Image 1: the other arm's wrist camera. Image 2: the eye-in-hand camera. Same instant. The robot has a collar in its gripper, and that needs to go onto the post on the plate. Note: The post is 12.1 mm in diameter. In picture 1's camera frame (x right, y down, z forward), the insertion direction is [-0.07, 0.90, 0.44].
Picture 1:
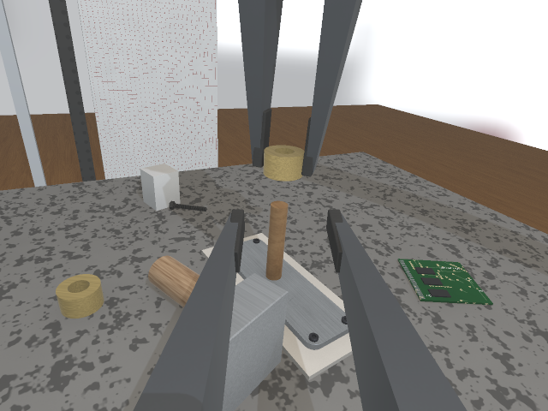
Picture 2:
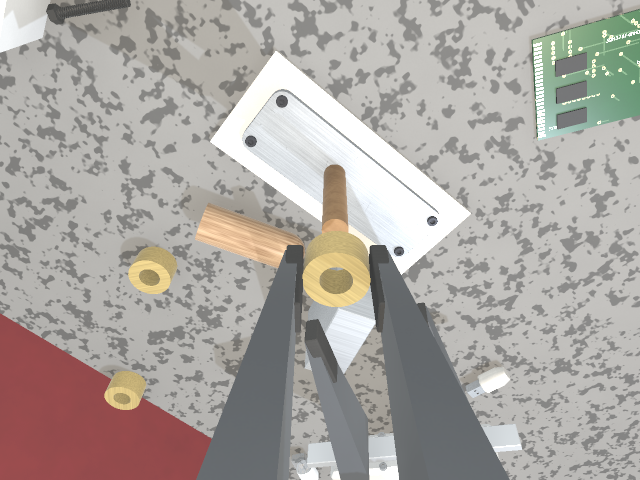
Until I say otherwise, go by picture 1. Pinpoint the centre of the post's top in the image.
[279, 204]

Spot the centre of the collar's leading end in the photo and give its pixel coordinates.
[283, 174]

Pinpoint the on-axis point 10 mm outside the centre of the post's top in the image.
[280, 191]

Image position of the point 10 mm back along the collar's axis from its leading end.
[283, 159]

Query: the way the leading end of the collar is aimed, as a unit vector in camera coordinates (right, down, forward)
[-0.04, 0.90, 0.44]

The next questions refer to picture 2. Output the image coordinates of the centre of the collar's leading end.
[336, 257]

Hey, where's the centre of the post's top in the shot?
[335, 230]

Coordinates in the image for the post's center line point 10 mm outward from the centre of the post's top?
[335, 242]

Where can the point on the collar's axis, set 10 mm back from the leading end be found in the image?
[336, 272]

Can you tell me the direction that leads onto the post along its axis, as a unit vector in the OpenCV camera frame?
[0.02, -0.54, 0.84]

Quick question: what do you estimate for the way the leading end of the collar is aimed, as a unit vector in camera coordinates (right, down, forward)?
[0.04, -0.54, 0.84]

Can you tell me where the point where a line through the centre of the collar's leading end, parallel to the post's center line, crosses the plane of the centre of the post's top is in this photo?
[336, 229]

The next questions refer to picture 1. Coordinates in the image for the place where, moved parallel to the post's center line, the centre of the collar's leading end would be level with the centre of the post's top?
[280, 204]

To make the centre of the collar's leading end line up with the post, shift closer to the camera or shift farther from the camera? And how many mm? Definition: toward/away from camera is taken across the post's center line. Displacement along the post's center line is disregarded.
0.5 mm closer

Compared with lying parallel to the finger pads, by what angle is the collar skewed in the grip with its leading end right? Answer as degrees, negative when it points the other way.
3

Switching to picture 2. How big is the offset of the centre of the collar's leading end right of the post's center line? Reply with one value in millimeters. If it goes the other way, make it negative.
0.6

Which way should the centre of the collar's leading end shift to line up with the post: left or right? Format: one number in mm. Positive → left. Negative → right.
0.6

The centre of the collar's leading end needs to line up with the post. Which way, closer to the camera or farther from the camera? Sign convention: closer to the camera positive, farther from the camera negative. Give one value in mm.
-0.6

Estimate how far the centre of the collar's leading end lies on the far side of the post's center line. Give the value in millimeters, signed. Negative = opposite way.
-0.6
